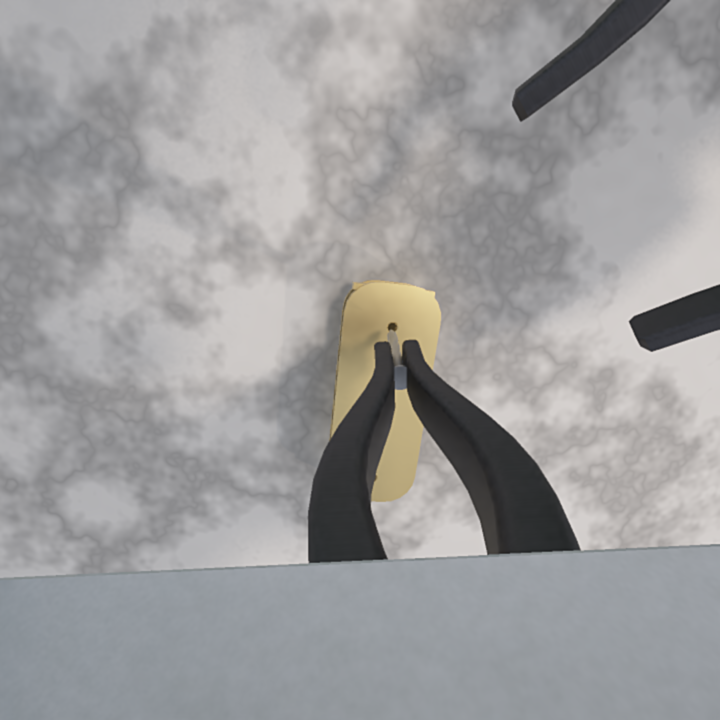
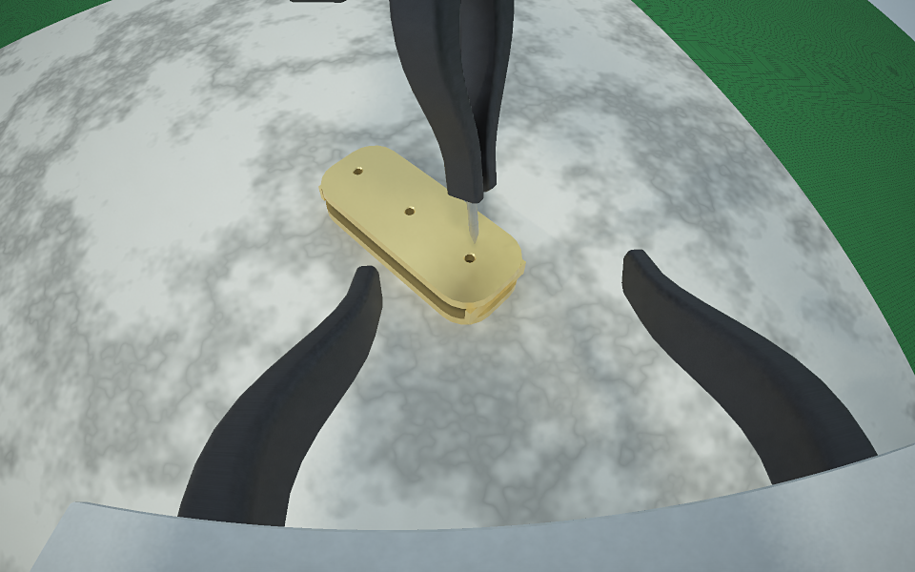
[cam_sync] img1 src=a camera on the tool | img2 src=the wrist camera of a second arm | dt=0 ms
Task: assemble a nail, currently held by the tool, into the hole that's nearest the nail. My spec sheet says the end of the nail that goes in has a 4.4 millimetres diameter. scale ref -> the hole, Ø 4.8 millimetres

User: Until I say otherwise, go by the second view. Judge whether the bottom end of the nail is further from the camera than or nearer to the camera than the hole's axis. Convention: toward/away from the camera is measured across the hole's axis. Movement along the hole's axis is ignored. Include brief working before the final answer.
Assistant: The second view: tip at [475, 243], hole at [469, 257]
The first view: tip at [390, 330], hole at [392, 327]
Let g be the gap along the axis, d the offset away from the second view's camera, and s the offset to the right in the second view
s ≈ 1.9 mm
In the second view it looks 6.9 mm out along the axis: 0.58 g + 0.82 d - 0.01 s = 6.9
In the first view it looks -1.3 mm across the axis (right is positive): -0.98 d + 0.19 s = -1.3
Solving: g = 9.5 mm, d = 1.7 mm
=> further

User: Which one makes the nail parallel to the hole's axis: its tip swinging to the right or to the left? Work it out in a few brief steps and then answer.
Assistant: Tip at [475, 243]
20 mm back along its center line: [472, 209]
If it were straight, that would be at [477, 215]
The difference has a component of 5.8 px to the left
At about 2.32 px/mm, that's 5.8 / 2.32 = 2.5 mm
Its tail end leans asin(2.5 / 20) = 7° that way, so its tip points to the right
=> left

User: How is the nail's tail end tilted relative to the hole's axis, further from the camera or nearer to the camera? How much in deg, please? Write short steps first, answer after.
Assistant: If it were straight, the nail would be seen about 37° from end-on
It's seen about 47° from end-on
Its tail end leans 47 - 37 = 10° further from the camera, so its tip points nearer to the camera
=> further, 10°
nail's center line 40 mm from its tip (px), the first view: [398, 370]
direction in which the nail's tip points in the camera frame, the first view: [0.00, -0.44, 0.90]
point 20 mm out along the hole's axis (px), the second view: [471, 231]
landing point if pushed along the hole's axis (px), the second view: [473, 255]
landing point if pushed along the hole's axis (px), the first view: [387, 326]

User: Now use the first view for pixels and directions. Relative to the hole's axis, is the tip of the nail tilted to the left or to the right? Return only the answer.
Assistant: right

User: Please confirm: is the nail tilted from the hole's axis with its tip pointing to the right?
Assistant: yes
